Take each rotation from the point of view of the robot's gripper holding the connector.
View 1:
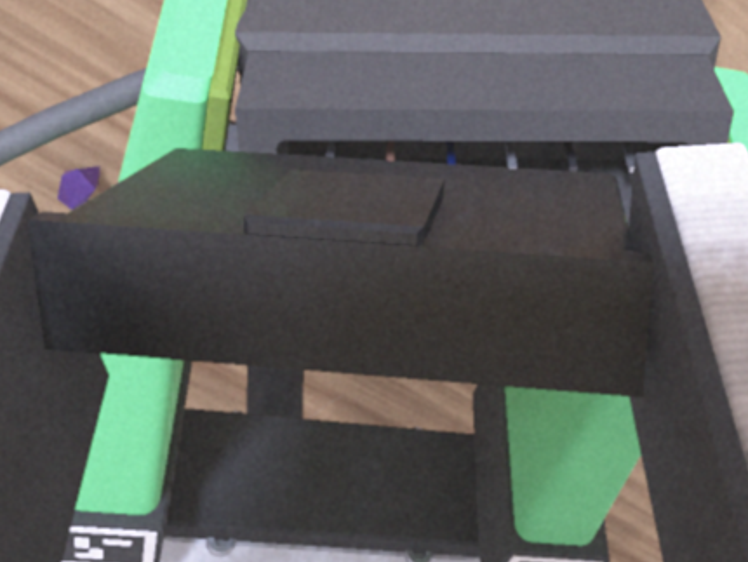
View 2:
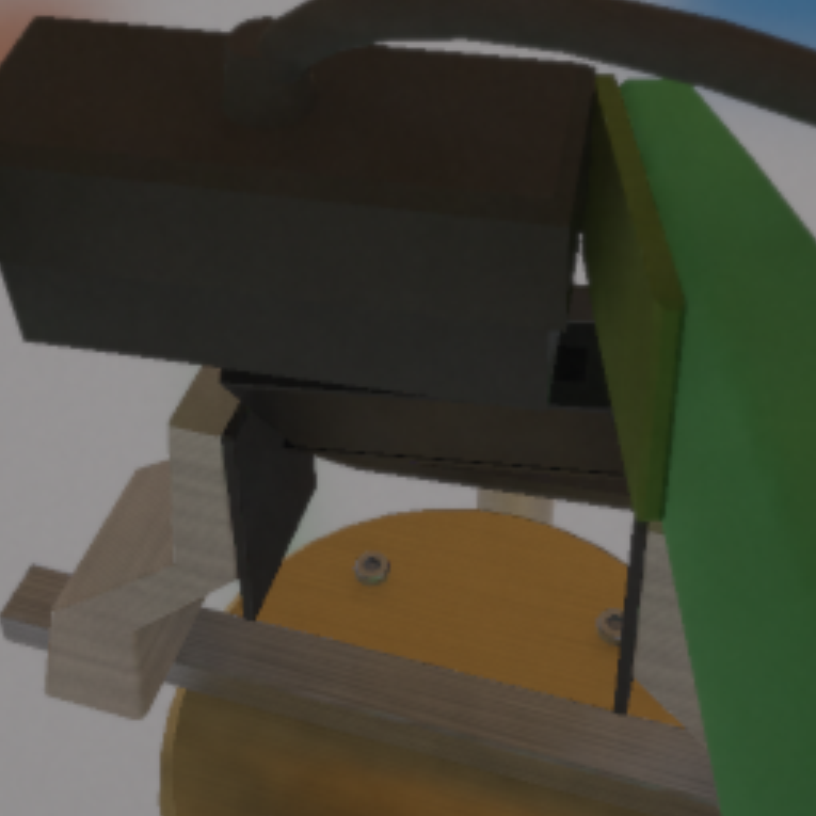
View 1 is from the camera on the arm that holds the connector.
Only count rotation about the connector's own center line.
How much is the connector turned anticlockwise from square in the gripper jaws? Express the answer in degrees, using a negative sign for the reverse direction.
-5.7
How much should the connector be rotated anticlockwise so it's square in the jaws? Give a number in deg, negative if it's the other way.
5.7
